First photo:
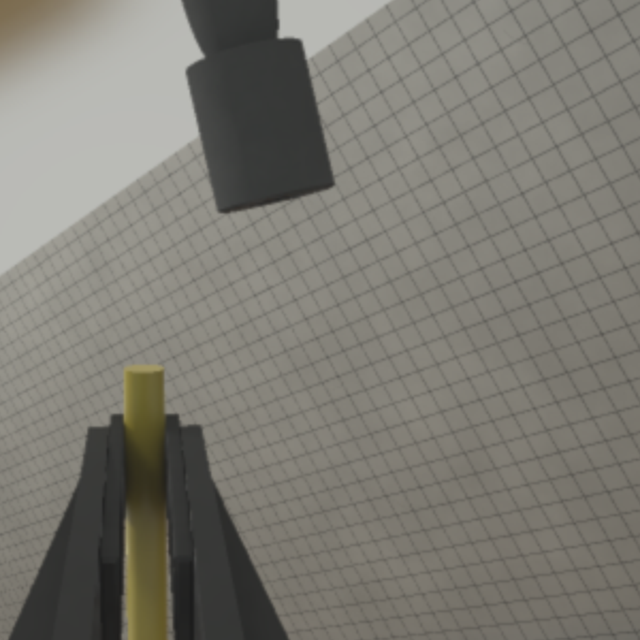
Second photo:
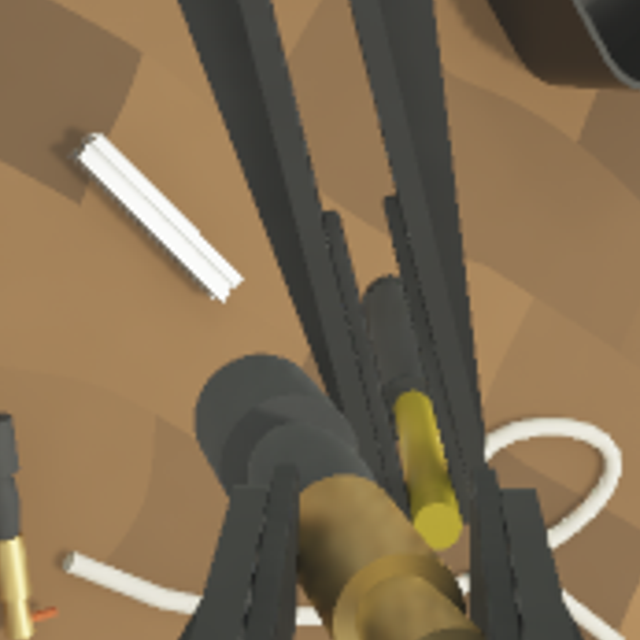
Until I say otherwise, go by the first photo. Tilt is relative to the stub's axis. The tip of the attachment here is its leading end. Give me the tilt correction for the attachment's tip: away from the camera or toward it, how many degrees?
Away from the camera, 5°

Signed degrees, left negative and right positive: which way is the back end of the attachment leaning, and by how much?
-12°

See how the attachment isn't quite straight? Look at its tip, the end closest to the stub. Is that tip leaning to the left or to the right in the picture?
Right

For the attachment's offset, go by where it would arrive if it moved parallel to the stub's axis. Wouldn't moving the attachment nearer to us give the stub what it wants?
No

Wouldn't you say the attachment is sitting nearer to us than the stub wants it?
Yes

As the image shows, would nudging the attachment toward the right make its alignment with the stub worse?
Yes

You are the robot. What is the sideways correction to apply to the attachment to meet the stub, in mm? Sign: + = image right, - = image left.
-16.7 mm

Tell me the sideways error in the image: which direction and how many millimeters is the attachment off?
Right, 16.7 mm
